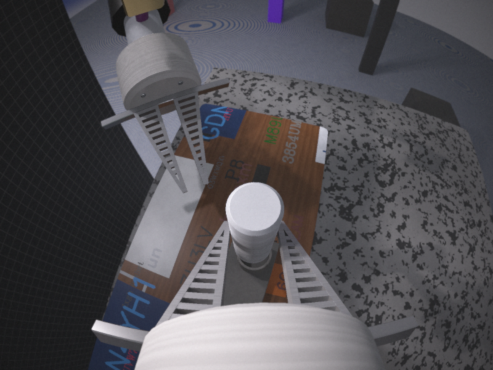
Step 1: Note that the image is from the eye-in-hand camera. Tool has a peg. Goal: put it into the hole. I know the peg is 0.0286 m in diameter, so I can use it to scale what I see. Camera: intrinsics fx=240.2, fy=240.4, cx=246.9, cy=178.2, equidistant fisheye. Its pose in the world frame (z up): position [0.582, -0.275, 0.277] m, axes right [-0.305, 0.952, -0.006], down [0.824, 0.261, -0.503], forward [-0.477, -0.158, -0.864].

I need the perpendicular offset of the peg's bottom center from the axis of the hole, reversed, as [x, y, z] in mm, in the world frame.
[-4.1, 0.9, 0.0]

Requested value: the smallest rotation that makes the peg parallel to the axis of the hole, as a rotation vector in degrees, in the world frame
[0, 0, 0]

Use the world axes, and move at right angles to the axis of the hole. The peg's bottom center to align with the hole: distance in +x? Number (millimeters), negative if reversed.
-4.1

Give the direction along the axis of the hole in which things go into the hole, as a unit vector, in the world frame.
[0.00, 0.00, -1.00]

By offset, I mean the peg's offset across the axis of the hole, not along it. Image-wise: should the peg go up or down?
Up

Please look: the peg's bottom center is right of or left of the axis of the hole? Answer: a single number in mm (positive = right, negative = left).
-2.1
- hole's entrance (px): (254, 252)
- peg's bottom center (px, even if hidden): (252, 245)
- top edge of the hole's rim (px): (254, 238)
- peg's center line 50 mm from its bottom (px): (254, 224)
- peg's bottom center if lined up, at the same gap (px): (255, 241)
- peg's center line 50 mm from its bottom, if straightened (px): (254, 224)
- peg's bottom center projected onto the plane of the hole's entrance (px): (252, 256)
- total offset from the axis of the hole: 4.2 mm
